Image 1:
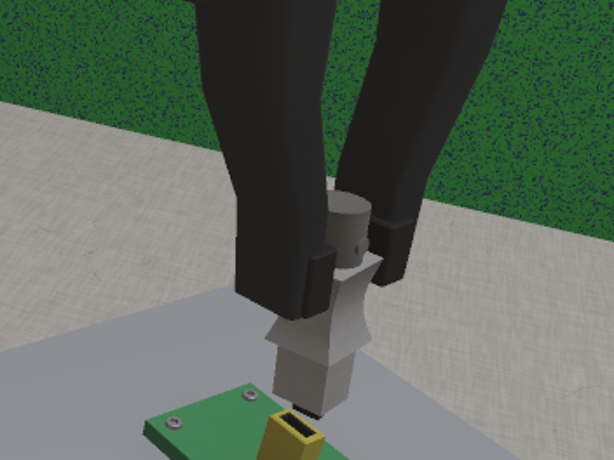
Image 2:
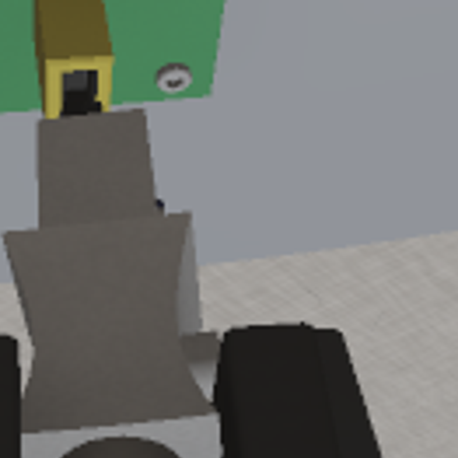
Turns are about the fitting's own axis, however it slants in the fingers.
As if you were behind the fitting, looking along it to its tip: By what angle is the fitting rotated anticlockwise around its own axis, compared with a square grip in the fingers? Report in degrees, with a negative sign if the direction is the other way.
+8
